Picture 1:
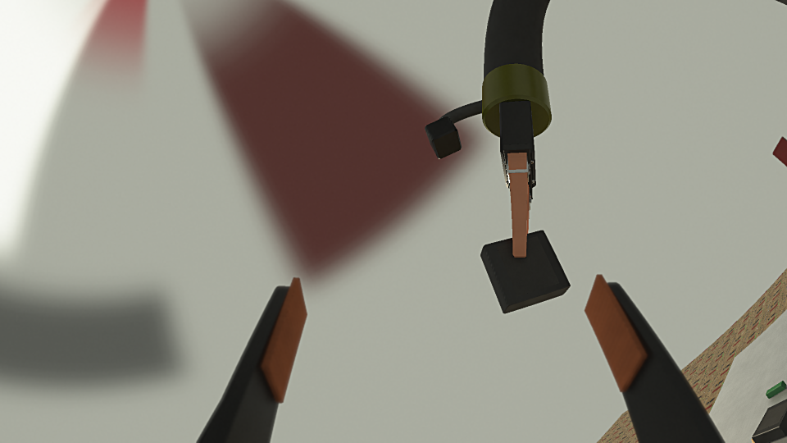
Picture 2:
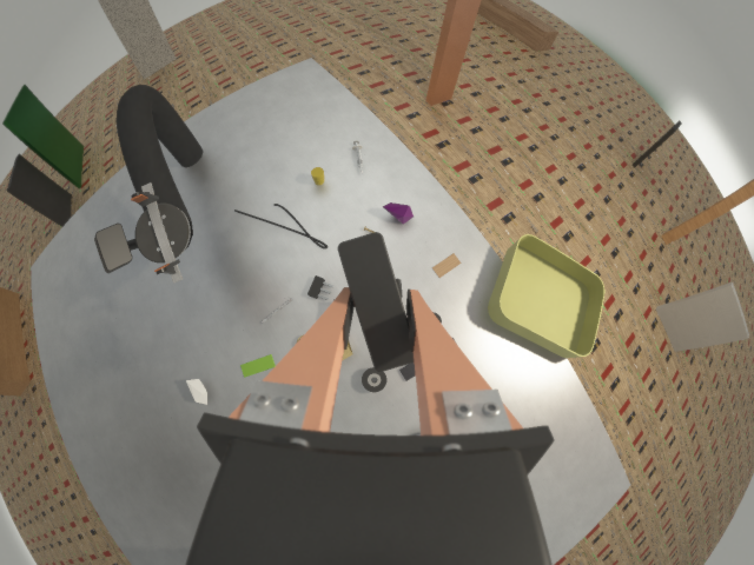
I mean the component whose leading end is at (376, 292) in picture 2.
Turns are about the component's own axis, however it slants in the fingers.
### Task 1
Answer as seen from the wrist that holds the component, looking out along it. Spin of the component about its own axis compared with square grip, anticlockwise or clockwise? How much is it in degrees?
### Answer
anticlockwise, 19°

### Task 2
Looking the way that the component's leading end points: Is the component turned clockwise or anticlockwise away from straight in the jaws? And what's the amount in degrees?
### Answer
anticlockwise, 19°

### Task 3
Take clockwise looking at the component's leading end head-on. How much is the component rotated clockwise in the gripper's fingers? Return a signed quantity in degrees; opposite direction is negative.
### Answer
+19
